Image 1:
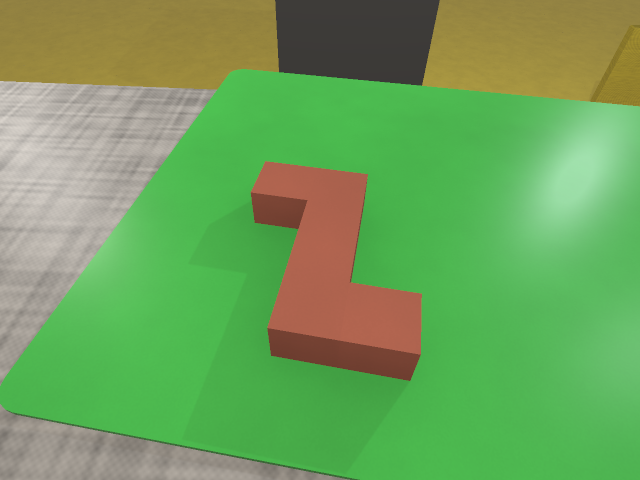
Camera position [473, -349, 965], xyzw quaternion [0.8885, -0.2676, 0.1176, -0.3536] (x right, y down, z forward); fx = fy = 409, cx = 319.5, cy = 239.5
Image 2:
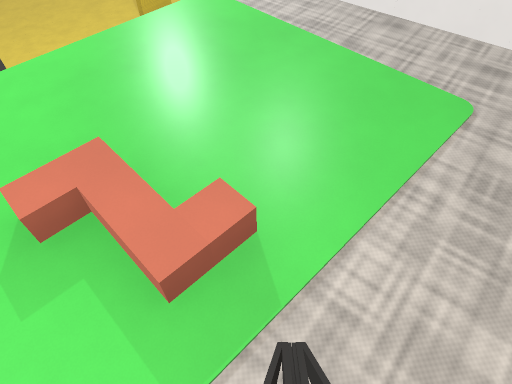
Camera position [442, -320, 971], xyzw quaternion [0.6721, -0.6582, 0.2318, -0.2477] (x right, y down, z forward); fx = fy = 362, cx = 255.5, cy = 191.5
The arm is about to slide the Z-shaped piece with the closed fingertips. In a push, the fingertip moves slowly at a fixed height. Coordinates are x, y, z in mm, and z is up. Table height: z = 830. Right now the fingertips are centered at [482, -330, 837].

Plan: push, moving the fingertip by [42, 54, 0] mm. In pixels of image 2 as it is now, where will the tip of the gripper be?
[161, 244]

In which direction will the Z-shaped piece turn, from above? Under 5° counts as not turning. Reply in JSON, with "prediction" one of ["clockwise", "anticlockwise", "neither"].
{"prediction": "neither"}
